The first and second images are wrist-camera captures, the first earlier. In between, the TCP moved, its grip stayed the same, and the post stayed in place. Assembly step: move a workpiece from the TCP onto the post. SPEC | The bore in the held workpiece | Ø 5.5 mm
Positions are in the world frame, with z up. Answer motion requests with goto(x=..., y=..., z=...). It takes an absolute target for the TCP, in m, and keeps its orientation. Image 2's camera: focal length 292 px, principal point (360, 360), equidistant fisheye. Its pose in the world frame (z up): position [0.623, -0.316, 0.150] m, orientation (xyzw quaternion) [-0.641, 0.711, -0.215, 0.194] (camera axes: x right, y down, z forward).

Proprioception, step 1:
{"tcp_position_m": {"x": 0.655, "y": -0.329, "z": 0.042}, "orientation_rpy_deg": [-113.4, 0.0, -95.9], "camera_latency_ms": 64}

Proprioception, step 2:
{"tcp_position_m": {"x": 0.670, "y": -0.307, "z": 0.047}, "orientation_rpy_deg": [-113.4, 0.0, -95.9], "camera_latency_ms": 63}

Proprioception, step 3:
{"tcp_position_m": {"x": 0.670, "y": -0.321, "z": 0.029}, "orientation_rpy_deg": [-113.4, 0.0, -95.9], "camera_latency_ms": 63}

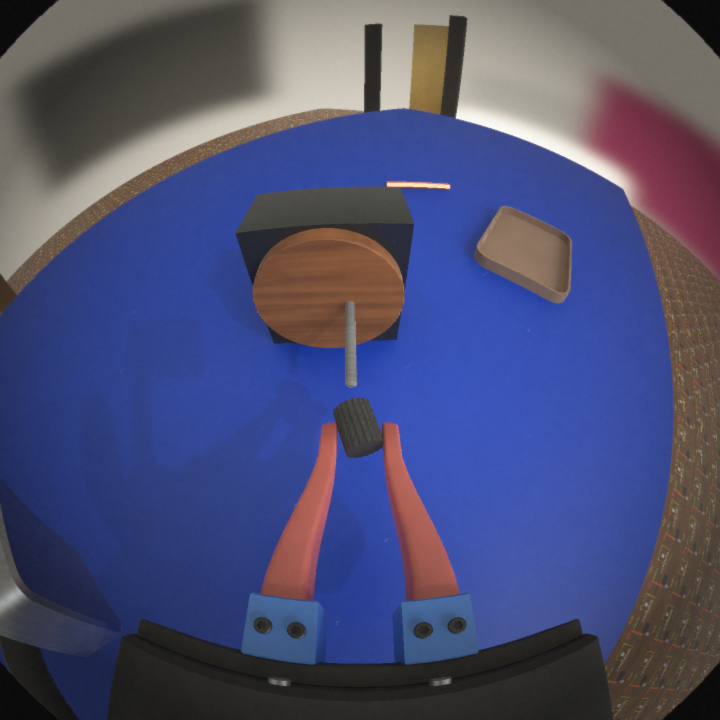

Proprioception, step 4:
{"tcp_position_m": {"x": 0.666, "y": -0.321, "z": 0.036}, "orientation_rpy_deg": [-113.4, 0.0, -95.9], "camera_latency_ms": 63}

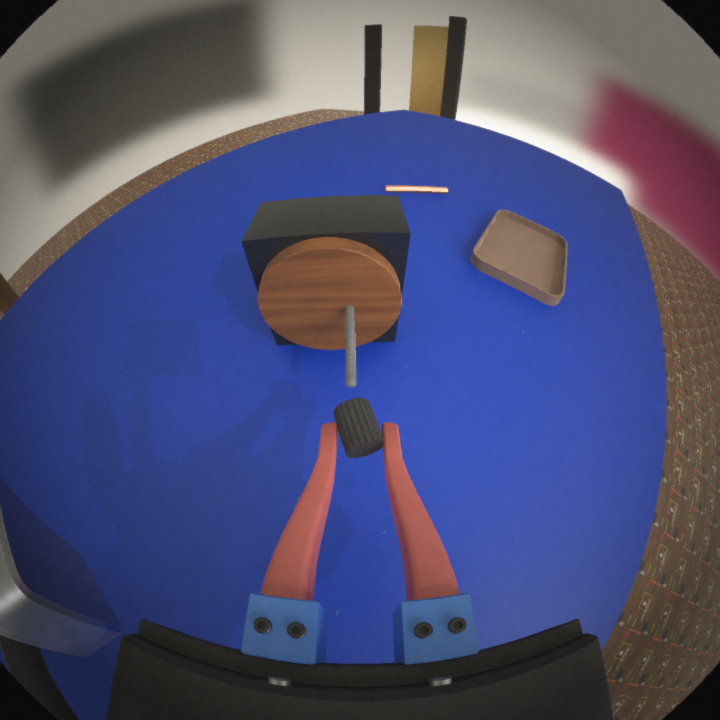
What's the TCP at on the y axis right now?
-0.321
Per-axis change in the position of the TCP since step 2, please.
{"x": -0.004, "y": -0.014, "z": -0.011}
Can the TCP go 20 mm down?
goto(x=0.666, y=-0.321, z=0.016)
